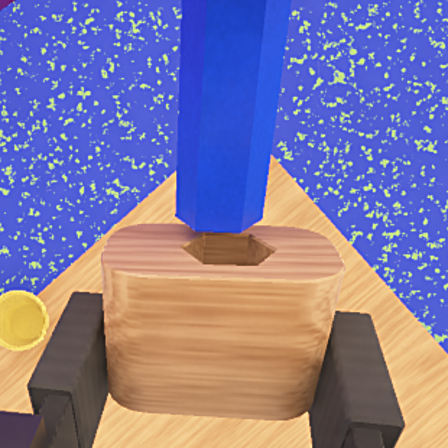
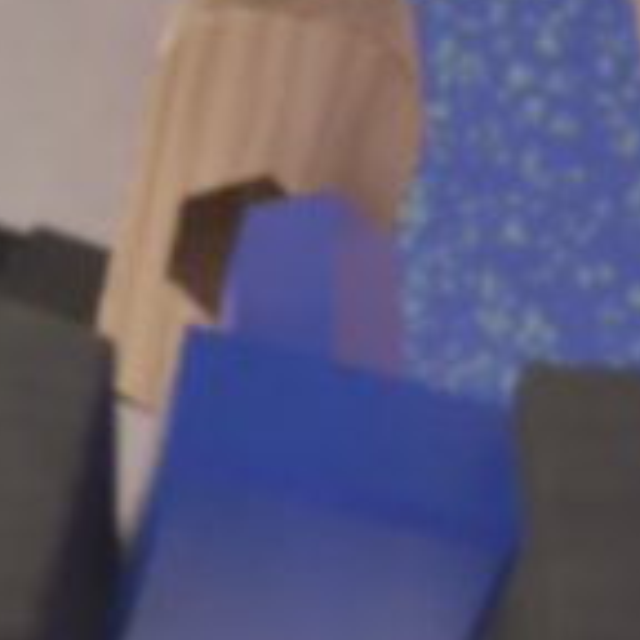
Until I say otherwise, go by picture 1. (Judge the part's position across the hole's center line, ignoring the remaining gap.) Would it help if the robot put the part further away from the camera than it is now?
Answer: No
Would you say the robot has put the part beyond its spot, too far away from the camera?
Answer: Yes
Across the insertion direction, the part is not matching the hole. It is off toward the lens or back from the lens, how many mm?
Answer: Back from the lens, 4.1 mm.
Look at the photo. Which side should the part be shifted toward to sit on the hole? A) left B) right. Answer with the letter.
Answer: B
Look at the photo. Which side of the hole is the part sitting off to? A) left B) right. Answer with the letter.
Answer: A
